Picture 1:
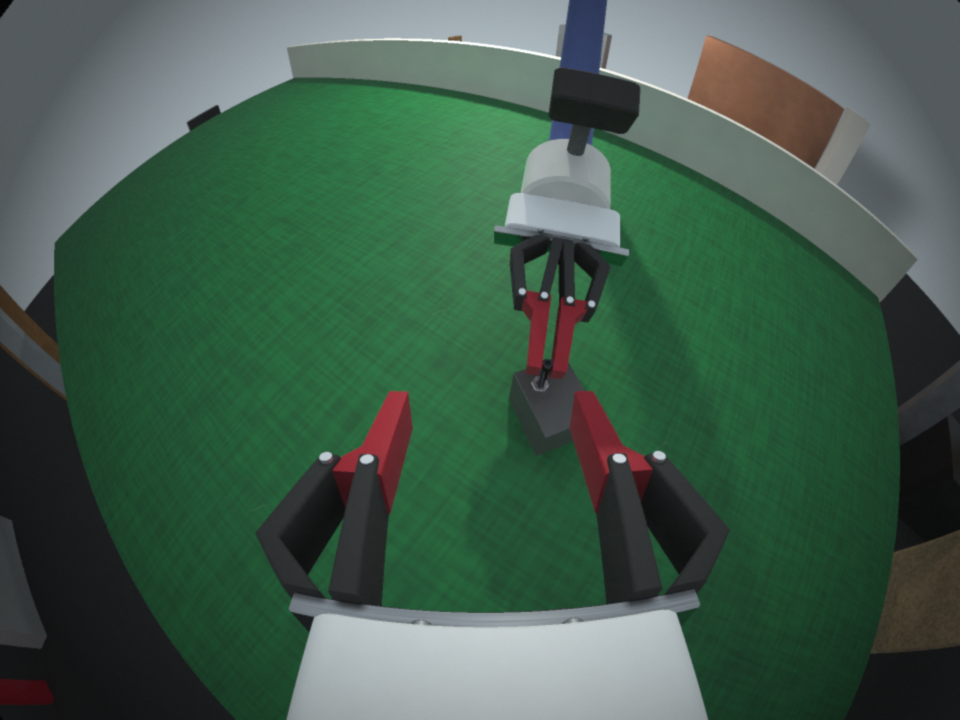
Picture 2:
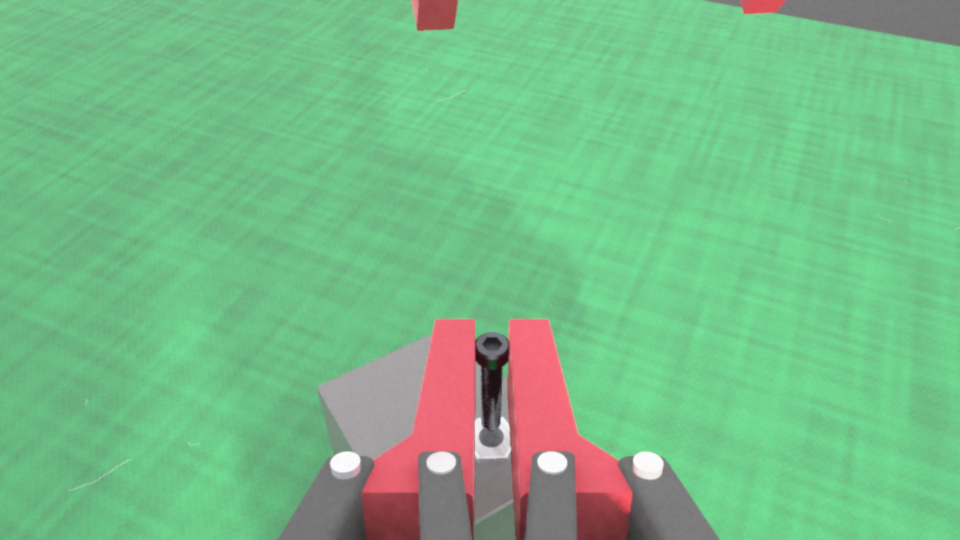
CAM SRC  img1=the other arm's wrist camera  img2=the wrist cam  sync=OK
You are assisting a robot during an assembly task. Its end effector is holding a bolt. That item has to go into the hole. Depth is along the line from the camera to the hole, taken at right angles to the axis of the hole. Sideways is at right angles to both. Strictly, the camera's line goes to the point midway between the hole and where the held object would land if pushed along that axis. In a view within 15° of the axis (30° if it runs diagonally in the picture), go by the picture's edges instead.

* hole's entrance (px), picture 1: (540, 383)
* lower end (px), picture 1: (540, 385)
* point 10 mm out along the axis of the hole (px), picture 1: (542, 376)
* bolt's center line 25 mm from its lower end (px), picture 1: (546, 367)
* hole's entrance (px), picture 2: (491, 436)
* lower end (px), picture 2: (490, 422)
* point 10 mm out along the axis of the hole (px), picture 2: (491, 412)
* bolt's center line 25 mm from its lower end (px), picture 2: (492, 357)
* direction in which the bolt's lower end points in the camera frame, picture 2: [0.00, 0.72, 0.70]
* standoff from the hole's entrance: 1.9 mm
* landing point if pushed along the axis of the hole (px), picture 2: (490, 427)
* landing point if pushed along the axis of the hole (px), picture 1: (540, 386)
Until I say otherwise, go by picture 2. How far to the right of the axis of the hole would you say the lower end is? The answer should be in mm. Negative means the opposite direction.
-0.2
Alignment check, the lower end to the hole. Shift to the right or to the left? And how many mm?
right, 0.2 mm
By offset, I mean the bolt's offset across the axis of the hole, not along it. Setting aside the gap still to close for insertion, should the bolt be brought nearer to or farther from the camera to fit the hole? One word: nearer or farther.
nearer
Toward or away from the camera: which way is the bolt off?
Away from the camera
